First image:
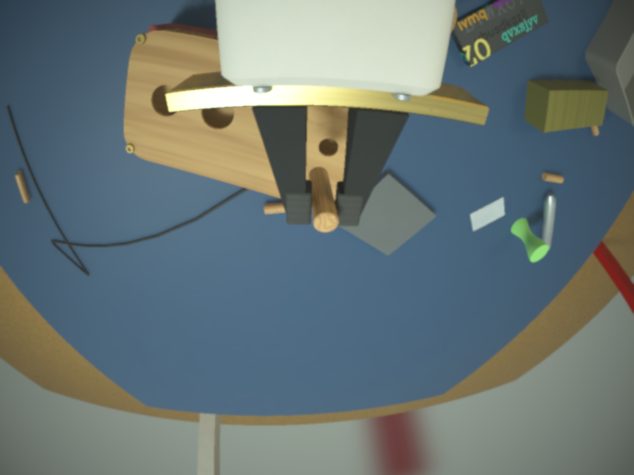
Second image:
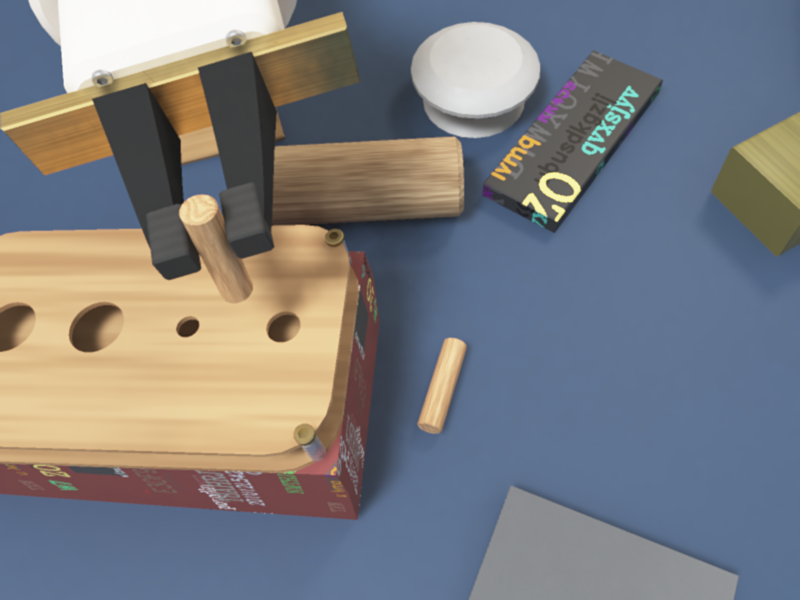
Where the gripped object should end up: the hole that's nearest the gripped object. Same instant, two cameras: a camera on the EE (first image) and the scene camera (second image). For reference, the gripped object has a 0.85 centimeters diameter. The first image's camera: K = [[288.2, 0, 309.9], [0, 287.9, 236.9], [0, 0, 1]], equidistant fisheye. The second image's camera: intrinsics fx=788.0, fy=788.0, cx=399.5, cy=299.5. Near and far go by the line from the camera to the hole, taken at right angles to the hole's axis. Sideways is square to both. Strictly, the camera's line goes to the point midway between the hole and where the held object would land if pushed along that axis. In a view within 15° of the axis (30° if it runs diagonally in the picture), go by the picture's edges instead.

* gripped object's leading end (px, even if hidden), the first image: (318, 175)
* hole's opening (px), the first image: (328, 147)
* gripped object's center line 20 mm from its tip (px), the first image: (322, 201)
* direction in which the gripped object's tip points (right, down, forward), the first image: [-0.06, -0.66, 0.75]
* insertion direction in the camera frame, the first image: [0.02, -0.65, 0.76]
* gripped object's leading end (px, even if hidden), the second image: (237, 290)
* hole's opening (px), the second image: (283, 326)
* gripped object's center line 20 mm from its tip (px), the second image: (214, 244)
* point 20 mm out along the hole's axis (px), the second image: (262, 290)
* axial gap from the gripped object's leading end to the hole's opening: 25.9 mm
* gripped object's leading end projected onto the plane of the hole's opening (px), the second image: (267, 337)
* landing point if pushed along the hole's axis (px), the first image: (318, 150)
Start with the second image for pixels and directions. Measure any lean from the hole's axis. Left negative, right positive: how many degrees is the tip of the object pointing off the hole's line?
-4.0°
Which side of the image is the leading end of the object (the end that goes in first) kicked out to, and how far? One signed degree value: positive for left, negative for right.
4.0°
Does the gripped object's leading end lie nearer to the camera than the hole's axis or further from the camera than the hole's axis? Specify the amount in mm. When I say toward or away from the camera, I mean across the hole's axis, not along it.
nearer, 0.3 mm
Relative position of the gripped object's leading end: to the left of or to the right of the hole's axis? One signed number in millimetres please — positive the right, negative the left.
-5.4
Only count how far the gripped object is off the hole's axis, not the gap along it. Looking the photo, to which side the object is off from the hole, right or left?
Left
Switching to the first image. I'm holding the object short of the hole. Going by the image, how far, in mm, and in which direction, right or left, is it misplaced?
5.2 mm, left
